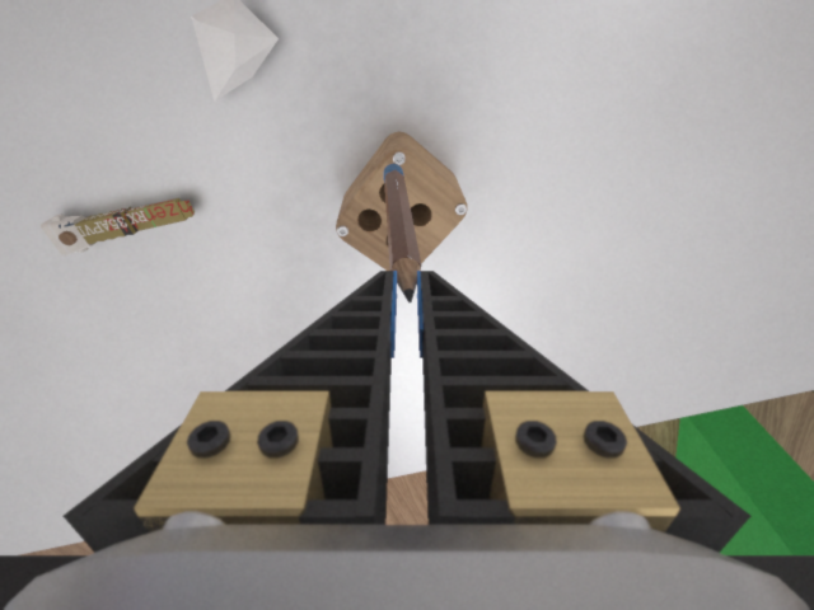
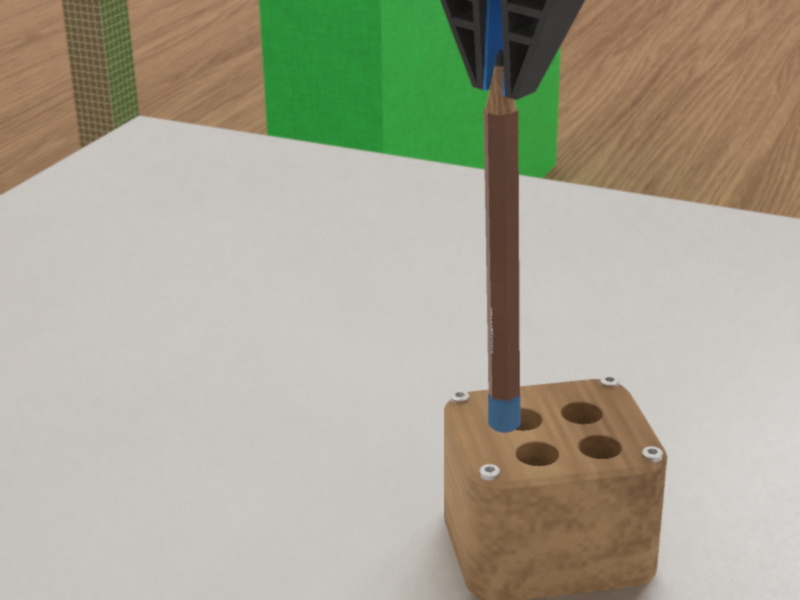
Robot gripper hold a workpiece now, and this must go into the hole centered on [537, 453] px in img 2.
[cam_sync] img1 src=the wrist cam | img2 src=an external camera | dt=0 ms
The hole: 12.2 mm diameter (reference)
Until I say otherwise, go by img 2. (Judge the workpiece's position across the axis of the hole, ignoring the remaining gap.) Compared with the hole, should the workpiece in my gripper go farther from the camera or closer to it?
It should go farther from the camera.
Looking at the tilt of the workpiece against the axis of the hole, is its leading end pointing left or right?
Right
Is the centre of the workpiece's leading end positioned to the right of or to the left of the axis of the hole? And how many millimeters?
Left, 9.2 mm
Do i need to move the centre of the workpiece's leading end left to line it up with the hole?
No
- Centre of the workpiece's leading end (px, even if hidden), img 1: [393, 173]
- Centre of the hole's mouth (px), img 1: [391, 193]
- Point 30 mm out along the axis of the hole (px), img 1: [391, 216]
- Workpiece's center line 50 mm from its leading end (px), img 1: [398, 214]
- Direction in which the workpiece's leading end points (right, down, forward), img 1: [-0.06, -0.55, 0.83]
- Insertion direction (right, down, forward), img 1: [-0.03, -0.56, 0.83]
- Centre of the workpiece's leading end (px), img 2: [504, 426]
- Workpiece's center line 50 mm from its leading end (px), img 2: [502, 257]
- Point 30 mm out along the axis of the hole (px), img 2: [540, 361]
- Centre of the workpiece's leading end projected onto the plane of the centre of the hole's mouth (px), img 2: [503, 474]
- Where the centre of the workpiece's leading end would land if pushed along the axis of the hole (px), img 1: [393, 163]
